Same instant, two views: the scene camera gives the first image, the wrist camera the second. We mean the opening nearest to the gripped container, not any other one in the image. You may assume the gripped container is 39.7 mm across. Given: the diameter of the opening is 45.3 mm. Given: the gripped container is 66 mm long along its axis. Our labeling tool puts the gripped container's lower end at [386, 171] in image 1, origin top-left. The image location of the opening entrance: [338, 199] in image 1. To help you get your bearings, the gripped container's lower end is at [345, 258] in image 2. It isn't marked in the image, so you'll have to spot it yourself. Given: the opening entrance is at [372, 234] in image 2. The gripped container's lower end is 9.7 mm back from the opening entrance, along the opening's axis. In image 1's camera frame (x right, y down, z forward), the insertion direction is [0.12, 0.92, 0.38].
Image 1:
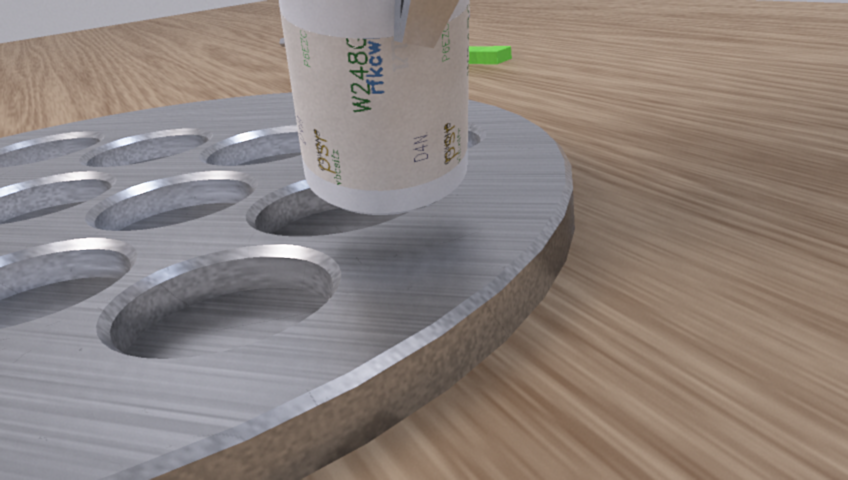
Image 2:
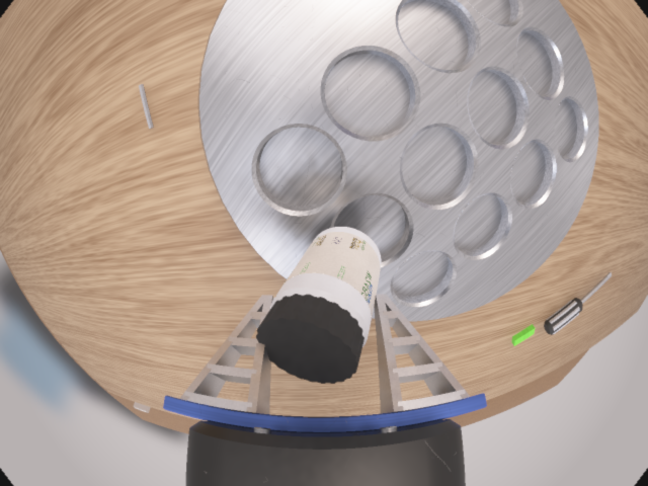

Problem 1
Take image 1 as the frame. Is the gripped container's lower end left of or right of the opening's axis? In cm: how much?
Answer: 1.33 cm right
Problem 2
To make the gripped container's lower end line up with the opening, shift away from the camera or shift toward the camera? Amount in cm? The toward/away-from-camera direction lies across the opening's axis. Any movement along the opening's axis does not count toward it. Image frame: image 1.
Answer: 1.33 cm away
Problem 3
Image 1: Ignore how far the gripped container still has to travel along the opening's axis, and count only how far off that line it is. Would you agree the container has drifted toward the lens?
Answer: Yes
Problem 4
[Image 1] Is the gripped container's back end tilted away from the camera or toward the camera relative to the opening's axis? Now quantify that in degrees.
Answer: 16° toward
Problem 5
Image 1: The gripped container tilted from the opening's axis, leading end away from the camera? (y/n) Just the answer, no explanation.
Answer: yes
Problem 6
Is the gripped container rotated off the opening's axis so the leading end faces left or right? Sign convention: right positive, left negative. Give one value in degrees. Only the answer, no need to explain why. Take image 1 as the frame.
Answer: -3
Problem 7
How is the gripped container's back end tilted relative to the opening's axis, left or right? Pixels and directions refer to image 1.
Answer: right
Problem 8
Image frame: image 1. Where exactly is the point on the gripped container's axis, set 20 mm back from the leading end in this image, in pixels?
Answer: [381, 98]
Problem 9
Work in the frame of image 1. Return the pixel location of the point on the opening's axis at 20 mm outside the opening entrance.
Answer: [325, 126]
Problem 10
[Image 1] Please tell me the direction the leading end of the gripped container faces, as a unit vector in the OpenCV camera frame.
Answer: [0.03, 0.78, 0.62]
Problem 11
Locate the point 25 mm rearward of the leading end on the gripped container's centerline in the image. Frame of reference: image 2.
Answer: [334, 285]
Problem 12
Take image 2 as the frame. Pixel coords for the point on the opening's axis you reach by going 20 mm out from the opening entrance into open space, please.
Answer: [379, 252]
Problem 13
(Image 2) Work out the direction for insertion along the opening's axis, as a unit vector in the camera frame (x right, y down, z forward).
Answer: [0.00, -0.50, 0.87]
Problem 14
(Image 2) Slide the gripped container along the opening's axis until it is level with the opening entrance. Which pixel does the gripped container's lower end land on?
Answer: [344, 248]
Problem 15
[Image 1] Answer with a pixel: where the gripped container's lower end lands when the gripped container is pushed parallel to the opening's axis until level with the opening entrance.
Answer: [392, 208]
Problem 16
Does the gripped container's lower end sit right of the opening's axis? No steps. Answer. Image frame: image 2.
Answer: no
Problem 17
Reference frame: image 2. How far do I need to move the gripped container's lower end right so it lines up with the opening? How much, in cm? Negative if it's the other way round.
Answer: +1.82
